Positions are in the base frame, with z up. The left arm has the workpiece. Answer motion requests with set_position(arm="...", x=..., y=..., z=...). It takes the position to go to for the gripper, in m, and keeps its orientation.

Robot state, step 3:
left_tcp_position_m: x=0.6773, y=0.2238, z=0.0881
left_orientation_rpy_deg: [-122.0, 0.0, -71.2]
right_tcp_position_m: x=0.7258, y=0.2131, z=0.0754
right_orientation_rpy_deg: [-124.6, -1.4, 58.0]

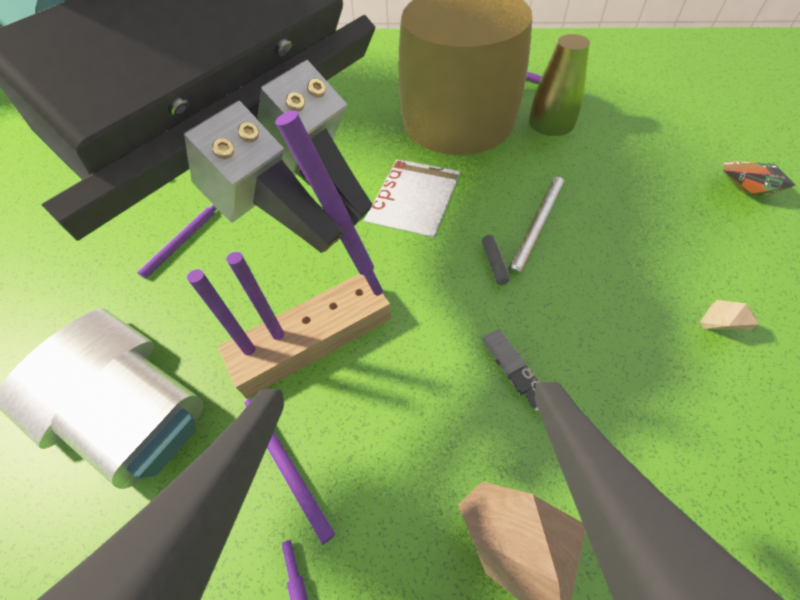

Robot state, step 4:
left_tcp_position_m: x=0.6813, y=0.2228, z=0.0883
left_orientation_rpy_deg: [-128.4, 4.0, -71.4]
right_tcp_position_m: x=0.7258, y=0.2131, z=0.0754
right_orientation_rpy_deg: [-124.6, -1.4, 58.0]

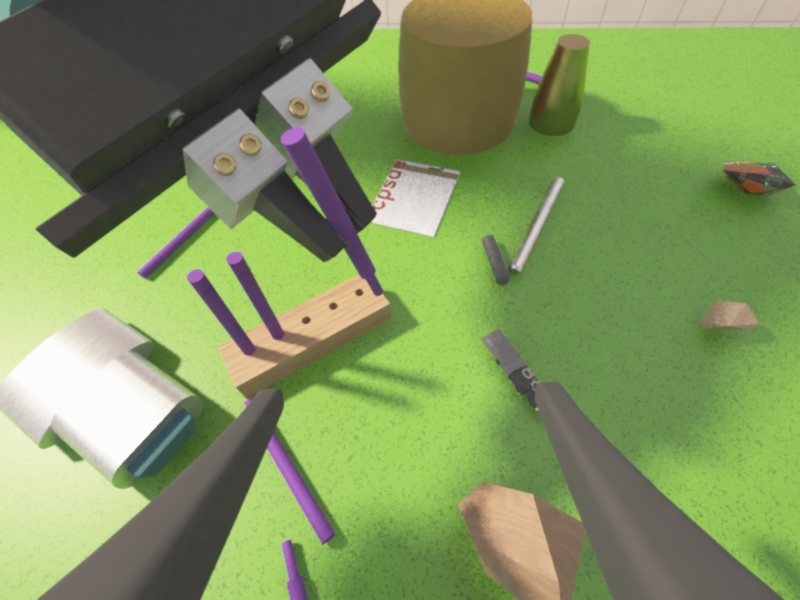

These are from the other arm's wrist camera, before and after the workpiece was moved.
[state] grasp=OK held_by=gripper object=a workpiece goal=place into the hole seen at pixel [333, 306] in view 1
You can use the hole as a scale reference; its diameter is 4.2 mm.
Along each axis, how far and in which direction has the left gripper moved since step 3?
x=0.0040, y=-0.0010, z=0.0002
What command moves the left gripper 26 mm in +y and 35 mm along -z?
set_position(arm="left", x=0.6813, y=0.2488, z=0.0533)
